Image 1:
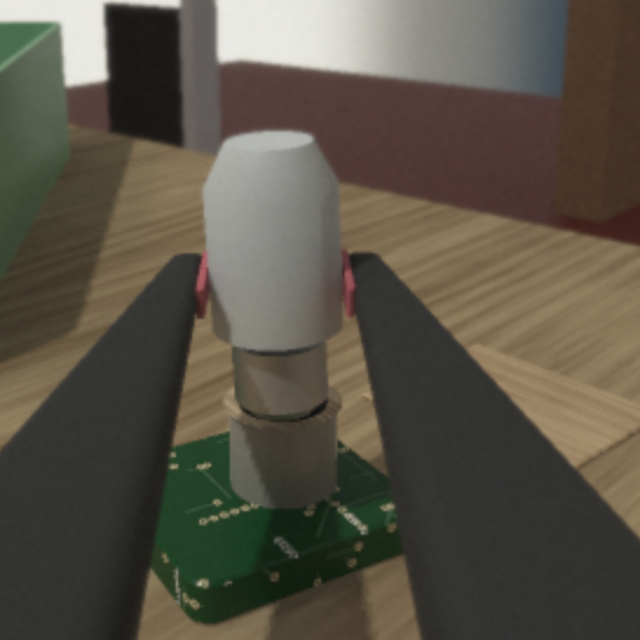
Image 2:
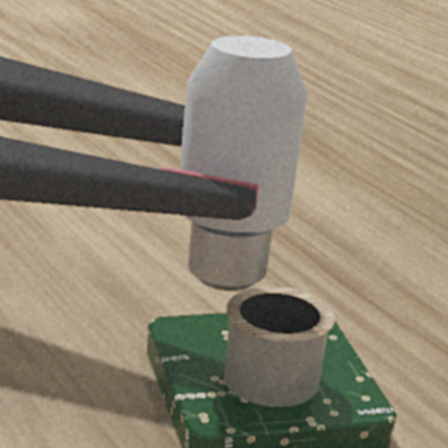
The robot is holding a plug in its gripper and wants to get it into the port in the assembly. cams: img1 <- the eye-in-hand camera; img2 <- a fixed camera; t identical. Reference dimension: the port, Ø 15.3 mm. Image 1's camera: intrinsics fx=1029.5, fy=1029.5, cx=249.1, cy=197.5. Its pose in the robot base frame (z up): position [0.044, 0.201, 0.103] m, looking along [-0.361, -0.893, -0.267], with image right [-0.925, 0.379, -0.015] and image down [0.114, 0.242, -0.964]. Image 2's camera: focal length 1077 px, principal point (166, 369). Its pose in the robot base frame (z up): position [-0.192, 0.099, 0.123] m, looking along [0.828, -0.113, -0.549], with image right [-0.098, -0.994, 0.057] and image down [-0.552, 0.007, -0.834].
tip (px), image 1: (282, 405)
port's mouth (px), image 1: (282, 401)
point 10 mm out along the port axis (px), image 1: (282, 347)
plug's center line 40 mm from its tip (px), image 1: (269, 161)
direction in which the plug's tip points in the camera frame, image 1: [0.06, 0.96, 0.27]
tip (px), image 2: (226, 278)
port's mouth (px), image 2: (280, 312)
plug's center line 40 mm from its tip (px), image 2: (249, 65)
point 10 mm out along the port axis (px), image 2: (286, 265)
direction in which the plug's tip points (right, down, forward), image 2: [-0.07, 0.85, 0.52]
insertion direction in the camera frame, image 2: [-0.06, 0.83, 0.55]
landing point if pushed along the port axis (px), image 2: (223, 300)
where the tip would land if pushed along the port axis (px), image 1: (282, 432)
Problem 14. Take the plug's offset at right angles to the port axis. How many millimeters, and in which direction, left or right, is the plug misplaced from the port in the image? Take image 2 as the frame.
11 mm, left
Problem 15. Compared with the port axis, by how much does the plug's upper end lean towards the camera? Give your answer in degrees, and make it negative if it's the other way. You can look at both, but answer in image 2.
-2
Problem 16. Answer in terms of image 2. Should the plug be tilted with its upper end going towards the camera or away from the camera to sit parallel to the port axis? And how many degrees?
towards, 2°
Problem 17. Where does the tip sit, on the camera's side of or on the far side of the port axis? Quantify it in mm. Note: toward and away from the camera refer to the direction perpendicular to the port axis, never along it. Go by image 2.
far side, 2 mm
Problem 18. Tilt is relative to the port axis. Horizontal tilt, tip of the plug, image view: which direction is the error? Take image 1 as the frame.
Right
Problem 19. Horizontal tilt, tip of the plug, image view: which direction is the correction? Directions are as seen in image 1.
Left
